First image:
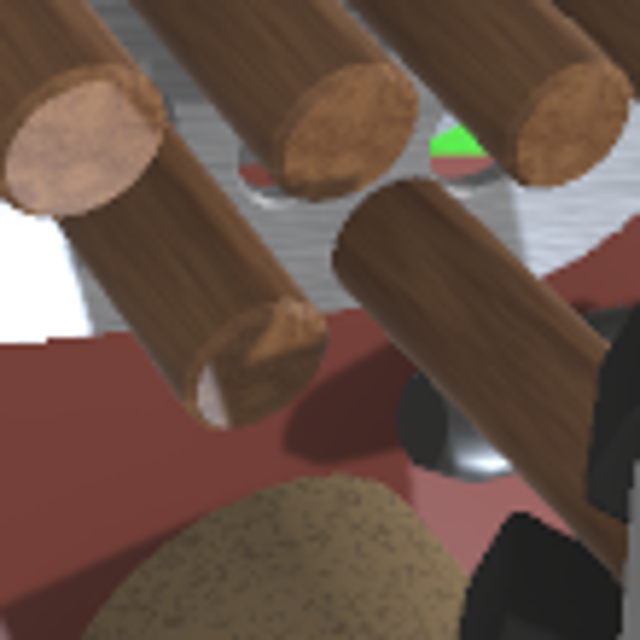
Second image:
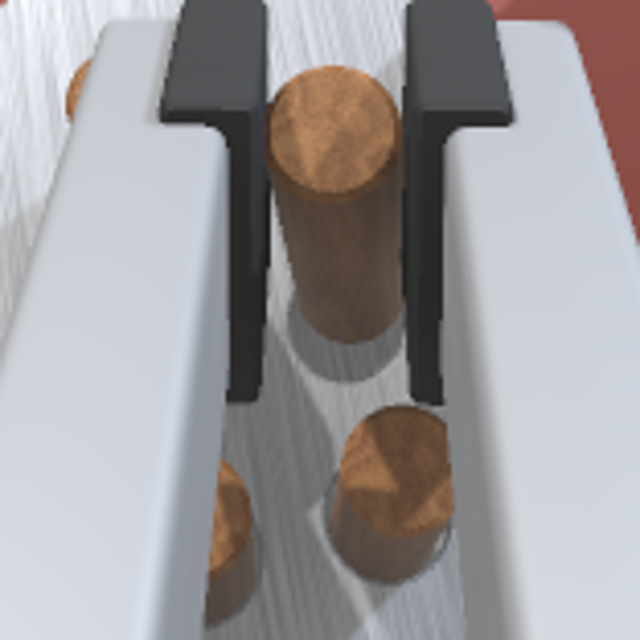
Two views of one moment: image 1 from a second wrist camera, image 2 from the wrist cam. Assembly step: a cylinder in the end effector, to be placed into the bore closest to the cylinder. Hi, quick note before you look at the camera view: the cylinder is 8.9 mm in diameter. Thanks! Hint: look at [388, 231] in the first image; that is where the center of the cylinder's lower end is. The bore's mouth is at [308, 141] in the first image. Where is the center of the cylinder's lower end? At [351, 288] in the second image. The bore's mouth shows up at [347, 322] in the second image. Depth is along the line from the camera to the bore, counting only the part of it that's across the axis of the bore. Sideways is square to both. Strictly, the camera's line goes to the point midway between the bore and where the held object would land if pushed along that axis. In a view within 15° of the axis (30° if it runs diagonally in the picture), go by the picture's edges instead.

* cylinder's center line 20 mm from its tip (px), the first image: [573, 418]
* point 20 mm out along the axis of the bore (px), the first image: [468, 330]
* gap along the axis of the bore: 10.0 mm
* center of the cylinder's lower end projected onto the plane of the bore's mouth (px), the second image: [346, 318]
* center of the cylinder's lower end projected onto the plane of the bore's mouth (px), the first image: [312, 142]
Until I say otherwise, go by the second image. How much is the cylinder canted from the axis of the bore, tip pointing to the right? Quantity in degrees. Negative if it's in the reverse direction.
4
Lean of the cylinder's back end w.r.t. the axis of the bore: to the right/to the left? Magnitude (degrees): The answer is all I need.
left, 4 degrees
